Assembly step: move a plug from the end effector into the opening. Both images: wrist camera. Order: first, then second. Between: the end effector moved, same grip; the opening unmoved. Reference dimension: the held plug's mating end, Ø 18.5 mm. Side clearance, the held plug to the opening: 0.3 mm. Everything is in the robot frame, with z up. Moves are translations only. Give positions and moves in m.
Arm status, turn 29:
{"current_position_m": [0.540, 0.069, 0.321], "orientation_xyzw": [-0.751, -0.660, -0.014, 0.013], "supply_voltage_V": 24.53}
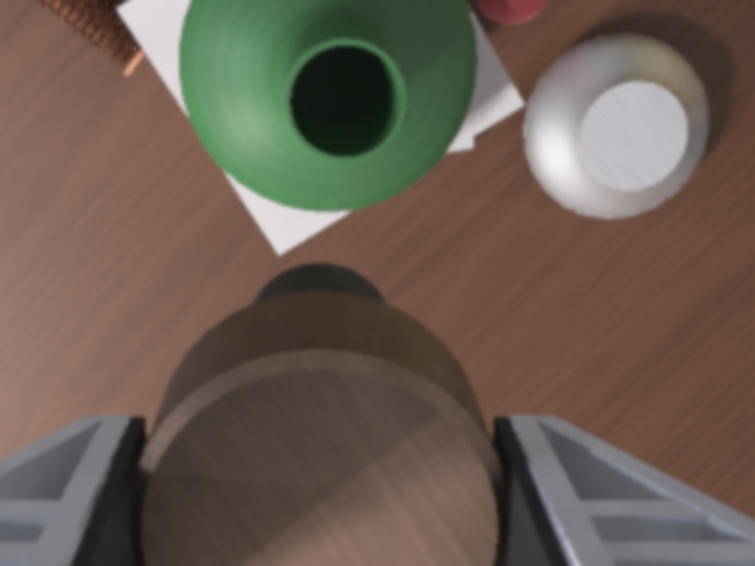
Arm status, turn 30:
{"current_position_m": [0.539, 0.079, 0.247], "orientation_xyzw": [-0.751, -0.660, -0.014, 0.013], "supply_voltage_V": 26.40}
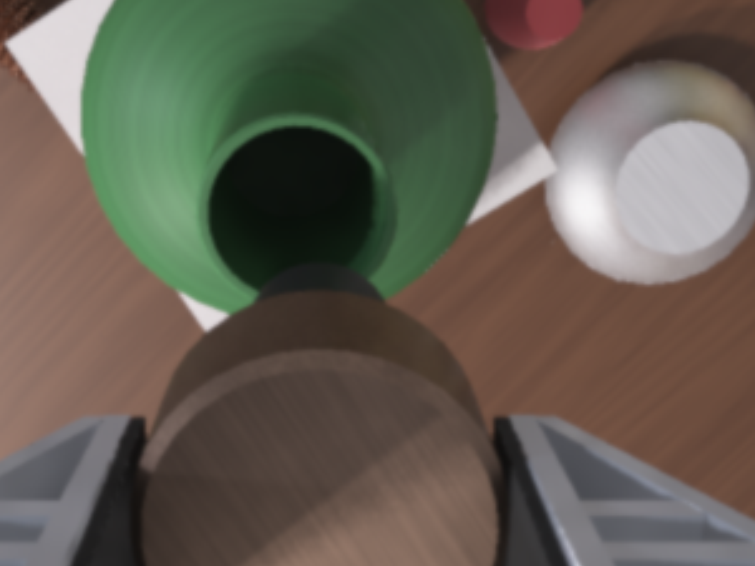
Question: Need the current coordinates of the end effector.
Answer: [0.539, 0.079, 0.247]
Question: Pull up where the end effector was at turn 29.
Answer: [0.540, 0.069, 0.321]
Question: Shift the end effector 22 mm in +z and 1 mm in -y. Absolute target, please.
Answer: [0.539, 0.078, 0.269]
